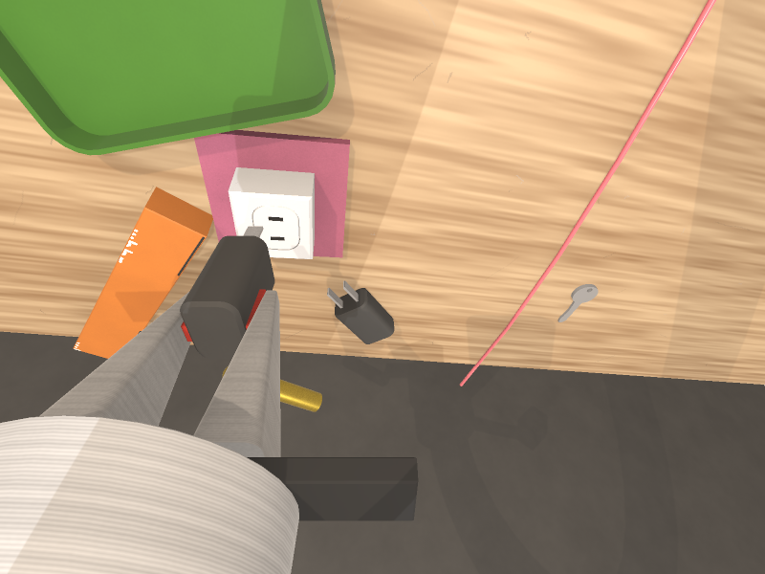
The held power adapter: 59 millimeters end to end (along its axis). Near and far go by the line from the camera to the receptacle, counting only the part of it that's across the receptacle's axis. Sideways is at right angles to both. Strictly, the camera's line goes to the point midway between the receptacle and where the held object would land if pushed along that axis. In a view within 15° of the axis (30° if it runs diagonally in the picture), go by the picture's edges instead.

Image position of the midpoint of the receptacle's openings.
(276, 229)

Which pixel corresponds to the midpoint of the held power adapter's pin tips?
(259, 239)

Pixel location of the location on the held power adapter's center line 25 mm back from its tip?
(243, 273)

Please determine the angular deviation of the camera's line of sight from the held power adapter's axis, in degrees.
36

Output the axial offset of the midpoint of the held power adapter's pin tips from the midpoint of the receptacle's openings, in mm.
25.0

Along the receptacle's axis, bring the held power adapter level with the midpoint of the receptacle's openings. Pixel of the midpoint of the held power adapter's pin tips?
(266, 205)

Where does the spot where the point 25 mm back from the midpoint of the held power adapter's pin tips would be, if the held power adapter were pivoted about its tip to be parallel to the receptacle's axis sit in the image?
(249, 280)

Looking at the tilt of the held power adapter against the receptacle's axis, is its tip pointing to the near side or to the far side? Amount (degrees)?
7° to the far side

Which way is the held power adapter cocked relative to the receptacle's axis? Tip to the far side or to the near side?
far side

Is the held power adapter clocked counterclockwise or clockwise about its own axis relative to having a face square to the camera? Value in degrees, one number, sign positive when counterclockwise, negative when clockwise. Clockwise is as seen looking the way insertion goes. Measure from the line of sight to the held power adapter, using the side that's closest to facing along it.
+30

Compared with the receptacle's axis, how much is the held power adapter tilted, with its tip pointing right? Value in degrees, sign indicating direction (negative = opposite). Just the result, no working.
+6

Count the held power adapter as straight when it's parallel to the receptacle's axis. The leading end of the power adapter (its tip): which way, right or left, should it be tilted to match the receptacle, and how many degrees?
Left, 6°

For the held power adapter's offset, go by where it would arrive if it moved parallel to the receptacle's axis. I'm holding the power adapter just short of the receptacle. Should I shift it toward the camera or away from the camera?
I should shift it away from the camera.

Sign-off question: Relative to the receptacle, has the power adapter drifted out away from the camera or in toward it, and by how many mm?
In toward the camera, 12.8 mm

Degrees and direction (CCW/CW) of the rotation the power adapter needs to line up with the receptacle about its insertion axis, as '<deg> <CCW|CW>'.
7 CW

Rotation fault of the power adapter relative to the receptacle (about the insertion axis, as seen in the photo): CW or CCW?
CCW

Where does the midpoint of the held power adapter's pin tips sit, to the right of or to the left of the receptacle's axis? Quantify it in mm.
6.9 mm left

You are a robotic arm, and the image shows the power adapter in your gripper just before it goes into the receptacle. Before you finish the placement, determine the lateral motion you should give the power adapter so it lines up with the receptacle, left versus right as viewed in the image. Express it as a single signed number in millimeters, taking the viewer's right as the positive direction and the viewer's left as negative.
+6.9 mm
